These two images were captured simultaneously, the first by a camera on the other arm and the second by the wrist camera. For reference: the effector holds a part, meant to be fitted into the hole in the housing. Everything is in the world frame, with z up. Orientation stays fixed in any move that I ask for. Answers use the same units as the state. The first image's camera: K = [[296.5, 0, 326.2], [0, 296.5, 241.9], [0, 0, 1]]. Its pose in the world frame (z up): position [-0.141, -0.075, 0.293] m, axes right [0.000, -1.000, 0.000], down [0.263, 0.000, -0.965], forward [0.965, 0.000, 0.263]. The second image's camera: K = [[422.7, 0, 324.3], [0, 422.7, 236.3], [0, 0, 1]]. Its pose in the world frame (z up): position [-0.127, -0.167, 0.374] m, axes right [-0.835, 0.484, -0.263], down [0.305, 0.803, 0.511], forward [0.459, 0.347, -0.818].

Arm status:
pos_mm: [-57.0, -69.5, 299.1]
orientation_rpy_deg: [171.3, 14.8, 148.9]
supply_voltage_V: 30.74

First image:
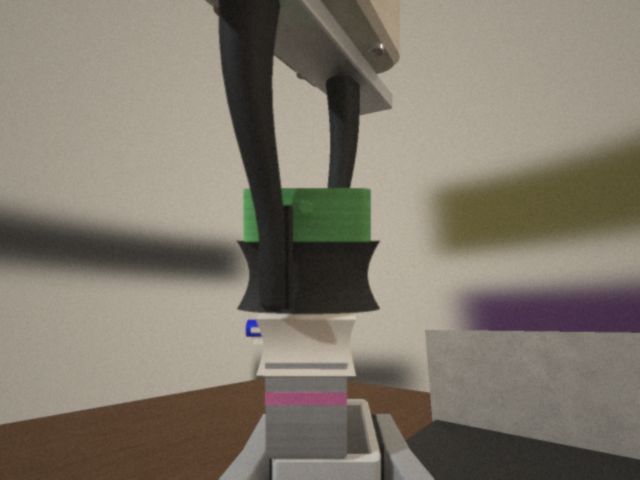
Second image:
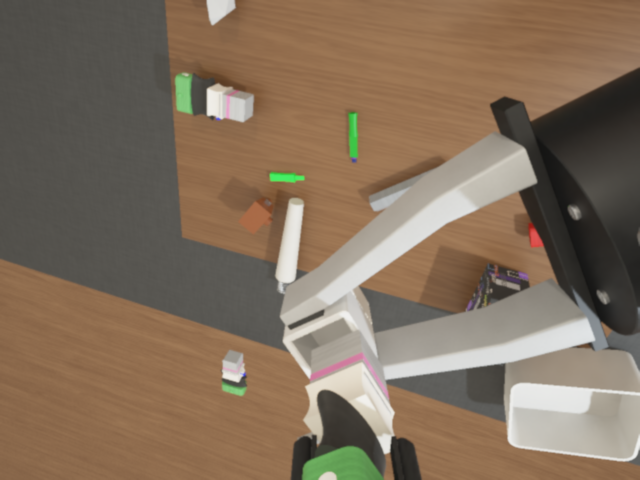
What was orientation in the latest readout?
[171.3, 14.8, 148.9]
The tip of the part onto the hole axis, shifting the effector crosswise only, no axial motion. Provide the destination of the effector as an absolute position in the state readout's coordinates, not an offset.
[-52.7, -74.5, 300.4]
